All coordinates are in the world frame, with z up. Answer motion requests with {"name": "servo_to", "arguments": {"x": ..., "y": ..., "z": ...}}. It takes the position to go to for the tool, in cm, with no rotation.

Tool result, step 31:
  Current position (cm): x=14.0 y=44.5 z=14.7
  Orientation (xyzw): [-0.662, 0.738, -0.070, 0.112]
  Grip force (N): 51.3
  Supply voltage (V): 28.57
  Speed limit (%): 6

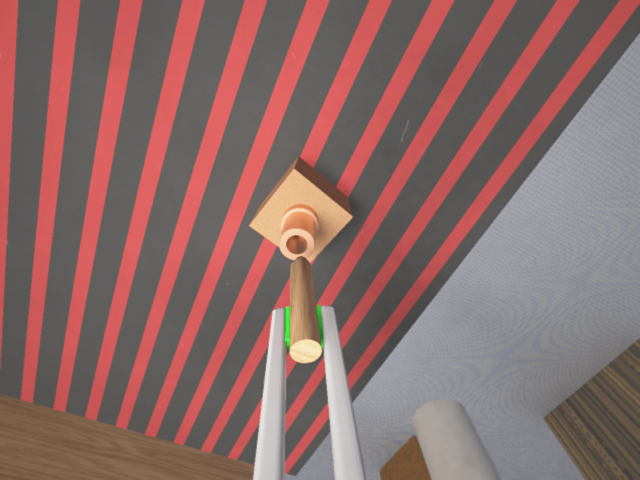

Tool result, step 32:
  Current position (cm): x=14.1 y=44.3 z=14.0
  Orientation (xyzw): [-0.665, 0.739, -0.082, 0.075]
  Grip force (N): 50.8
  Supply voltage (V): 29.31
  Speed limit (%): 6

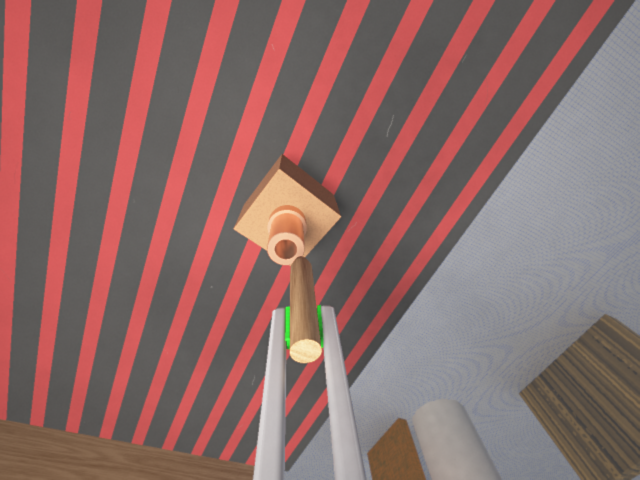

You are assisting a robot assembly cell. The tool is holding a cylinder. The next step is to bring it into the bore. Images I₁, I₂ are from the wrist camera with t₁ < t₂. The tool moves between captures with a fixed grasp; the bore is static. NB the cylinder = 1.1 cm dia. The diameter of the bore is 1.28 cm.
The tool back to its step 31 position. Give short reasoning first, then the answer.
Now at x=14.1 y=44.3 z=14.0
Move by x=-0.1 y=0.2 z=0.7
x: 14.1 - 0.1 = 14.0
y: 44.3 + 0.2 = 44.5
z: 14.0 + 0.7 = 14.7
Answer: {"name": "servo_to", "arguments": {"x": 14.0, "y": 44.5, "z": 14.7}}
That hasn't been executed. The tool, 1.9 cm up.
{"name": "servo_to", "arguments": {"x": 14.1, "y": 44.3, "z": 15.9}}
